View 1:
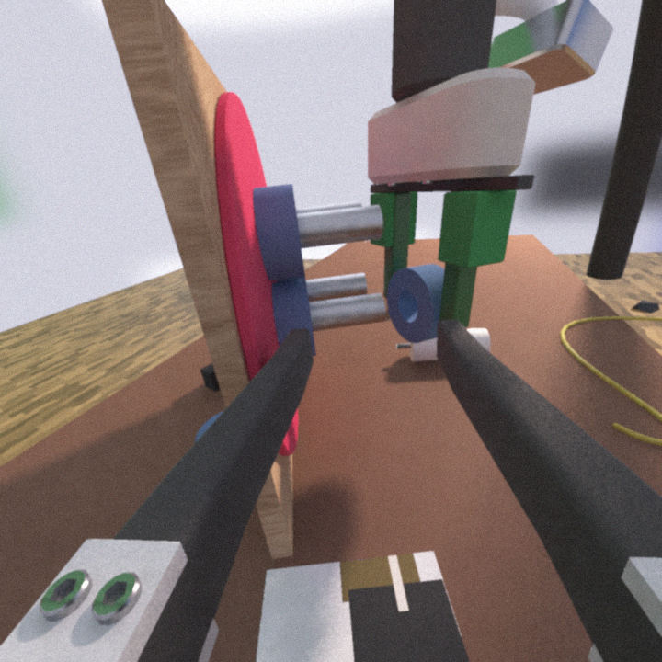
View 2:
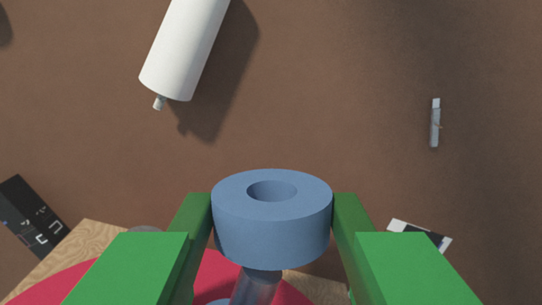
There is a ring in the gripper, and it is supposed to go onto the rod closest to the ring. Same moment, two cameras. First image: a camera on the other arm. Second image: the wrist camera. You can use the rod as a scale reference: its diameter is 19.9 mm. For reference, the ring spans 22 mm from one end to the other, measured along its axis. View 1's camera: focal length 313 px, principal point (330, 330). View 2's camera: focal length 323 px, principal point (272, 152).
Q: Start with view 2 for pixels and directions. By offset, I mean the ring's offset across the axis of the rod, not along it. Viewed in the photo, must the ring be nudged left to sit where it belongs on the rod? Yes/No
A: No

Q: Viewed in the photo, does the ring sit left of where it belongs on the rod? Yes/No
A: Yes

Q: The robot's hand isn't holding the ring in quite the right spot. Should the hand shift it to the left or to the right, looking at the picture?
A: It should shift it to the right.

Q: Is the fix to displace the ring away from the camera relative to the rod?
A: No

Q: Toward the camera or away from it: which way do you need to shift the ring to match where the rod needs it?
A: Toward

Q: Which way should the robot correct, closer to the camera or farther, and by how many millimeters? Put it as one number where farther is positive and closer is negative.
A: -2 mm

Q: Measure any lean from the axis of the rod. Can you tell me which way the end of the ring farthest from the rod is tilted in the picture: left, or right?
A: Left

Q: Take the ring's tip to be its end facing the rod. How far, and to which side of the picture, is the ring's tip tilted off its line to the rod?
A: 17° to the right

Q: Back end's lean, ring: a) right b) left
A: b
